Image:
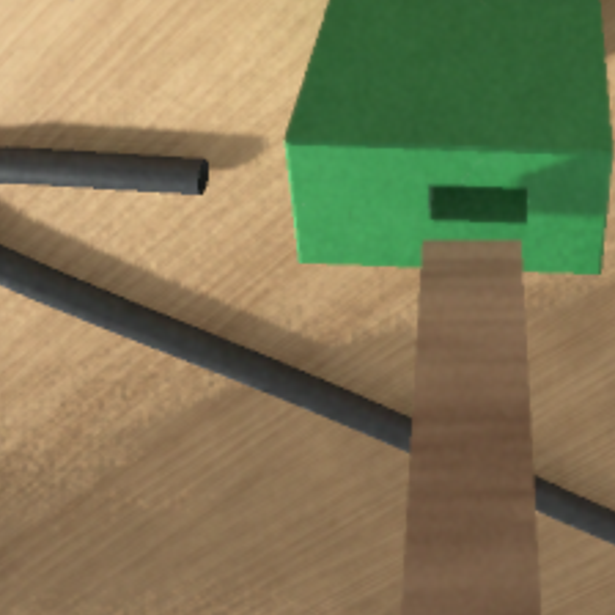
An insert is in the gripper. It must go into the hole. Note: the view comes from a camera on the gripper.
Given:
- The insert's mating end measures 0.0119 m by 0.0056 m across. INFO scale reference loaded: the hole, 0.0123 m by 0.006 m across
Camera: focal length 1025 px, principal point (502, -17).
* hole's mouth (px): (478, 204)
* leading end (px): (472, 256)
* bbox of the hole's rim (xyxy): [428, 184, 528, 223]
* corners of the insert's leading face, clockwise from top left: (422, 240), (521, 239), (520, 272), (423, 273)
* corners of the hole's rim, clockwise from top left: (428, 184), (528, 188), (527, 223), (429, 220)
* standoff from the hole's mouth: 5.1 mm
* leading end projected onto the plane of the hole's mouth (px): (474, 226)
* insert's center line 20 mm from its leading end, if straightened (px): (461, 400)
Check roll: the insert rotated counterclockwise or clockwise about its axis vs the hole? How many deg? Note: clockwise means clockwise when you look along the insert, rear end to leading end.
counterclockwise, 1°
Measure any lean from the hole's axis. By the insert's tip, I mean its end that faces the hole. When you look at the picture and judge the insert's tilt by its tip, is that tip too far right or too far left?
The tip is too far left.
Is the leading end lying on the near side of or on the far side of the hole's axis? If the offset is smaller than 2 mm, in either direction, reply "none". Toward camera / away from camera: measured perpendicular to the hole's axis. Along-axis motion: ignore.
far side
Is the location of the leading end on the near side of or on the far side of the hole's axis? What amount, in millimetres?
far side, 3.8 mm
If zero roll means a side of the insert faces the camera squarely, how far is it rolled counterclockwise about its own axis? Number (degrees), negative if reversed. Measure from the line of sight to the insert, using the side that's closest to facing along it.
1
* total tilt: 3°
